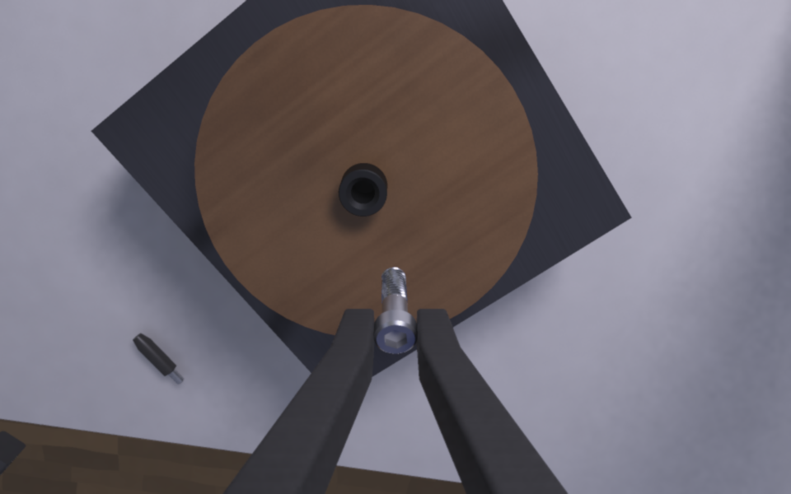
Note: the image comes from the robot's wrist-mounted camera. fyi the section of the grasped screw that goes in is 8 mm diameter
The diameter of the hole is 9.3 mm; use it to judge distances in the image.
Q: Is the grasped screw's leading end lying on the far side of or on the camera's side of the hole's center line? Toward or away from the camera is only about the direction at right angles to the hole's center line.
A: far side
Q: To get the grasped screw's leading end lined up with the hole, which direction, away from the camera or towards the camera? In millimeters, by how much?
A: towards, 14.5 mm
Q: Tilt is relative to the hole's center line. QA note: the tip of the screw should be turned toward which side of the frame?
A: Right
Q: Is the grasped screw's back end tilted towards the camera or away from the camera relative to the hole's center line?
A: away
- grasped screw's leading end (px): (393, 276)
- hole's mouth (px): (362, 193)
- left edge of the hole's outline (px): (350, 192)
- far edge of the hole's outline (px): (361, 205)
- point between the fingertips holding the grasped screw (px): (395, 326)
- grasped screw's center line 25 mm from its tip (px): (395, 327)
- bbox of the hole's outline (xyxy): [350, 181, 374, 205]
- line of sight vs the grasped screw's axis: 36.2 degrees
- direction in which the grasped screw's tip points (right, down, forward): [-0.02, -0.55, 0.84]
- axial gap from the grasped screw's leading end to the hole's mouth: 42.5 mm
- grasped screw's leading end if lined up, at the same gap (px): (355, 230)
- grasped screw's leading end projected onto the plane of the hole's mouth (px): (394, 232)
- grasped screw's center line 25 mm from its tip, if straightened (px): (393, 313)
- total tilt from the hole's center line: 11.8 degrees
